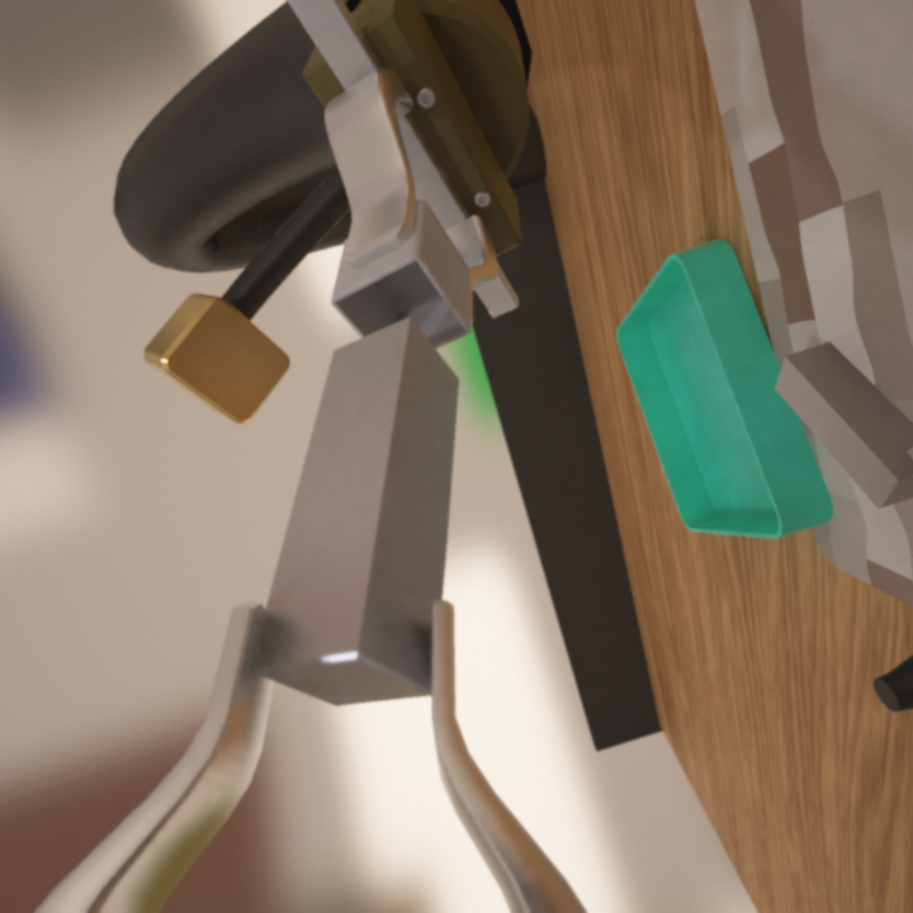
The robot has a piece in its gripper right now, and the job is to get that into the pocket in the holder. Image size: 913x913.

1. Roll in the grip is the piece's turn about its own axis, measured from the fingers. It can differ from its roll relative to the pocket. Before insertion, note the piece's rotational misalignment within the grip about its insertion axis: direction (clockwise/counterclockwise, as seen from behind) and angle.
Counterclockwise, 29.8°
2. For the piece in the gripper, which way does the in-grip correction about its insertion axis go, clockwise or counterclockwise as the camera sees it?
clockwise
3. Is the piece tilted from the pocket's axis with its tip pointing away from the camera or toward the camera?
toward
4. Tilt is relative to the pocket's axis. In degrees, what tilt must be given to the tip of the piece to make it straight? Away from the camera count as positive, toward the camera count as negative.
+1.9°
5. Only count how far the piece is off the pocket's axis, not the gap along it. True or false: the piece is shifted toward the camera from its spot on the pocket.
False
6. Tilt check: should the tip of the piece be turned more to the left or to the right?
left
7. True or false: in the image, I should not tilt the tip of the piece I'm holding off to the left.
False
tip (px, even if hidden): (398, 363)
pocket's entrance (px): (402, 317)
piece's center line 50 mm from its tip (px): (366, 557)
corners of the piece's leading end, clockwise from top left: (338, 349), (409, 317), (456, 376), (388, 401)
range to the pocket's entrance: 14.4 cm
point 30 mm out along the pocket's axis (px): (392, 410)
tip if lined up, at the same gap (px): (398, 348)
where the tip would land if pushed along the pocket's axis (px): (401, 332)
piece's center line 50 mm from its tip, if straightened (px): (377, 554)
